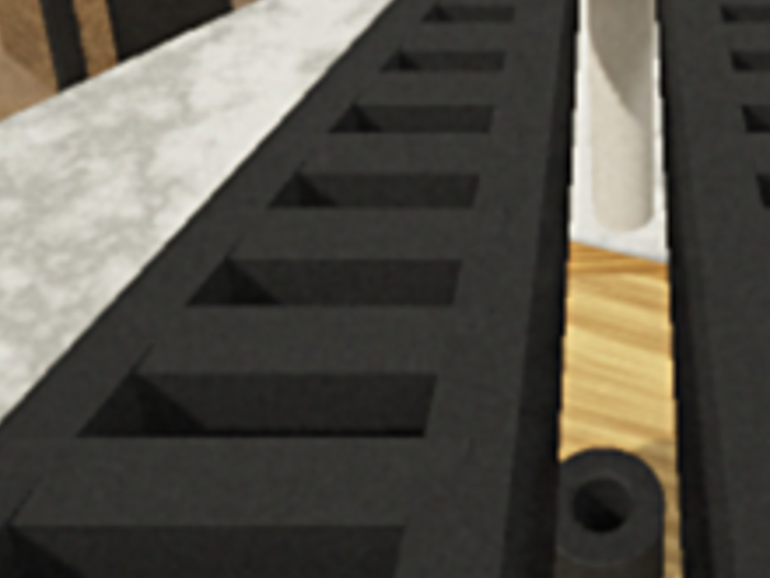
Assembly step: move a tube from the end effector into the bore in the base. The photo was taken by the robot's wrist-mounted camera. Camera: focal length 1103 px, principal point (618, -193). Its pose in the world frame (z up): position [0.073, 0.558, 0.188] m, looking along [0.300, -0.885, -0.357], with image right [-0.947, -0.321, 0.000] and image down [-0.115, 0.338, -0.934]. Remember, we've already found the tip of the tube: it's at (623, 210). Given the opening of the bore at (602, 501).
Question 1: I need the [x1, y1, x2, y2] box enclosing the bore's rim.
[572, 474, 631, 530]
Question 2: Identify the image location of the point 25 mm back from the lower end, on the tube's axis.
(620, 39)
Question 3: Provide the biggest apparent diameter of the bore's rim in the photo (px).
59 px
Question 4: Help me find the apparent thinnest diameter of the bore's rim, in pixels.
56 px
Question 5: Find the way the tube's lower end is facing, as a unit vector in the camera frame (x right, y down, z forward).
[0.02, 0.94, 0.35]
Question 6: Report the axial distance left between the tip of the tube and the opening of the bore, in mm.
46 mm
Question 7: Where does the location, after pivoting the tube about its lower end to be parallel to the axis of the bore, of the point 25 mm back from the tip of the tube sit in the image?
(624, 40)
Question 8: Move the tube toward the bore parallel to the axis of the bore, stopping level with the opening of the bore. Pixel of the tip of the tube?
(623, 471)
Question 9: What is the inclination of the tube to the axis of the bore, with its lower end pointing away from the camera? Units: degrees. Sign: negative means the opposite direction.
-1
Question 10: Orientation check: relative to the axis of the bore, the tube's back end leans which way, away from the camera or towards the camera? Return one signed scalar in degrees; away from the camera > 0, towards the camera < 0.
1
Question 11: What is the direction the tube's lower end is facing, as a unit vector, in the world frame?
[-0.02, 0.00, -1.00]
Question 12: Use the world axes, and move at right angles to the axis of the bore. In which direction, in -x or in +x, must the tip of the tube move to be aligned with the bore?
+x
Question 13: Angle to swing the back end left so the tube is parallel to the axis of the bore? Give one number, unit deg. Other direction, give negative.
-1
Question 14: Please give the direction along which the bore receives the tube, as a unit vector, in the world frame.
[0.00, 0.00, -1.00]
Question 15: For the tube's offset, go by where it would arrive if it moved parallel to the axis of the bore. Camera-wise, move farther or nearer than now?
Nearer
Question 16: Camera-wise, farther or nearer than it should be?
Farther
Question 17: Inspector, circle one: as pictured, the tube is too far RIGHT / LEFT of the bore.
Right
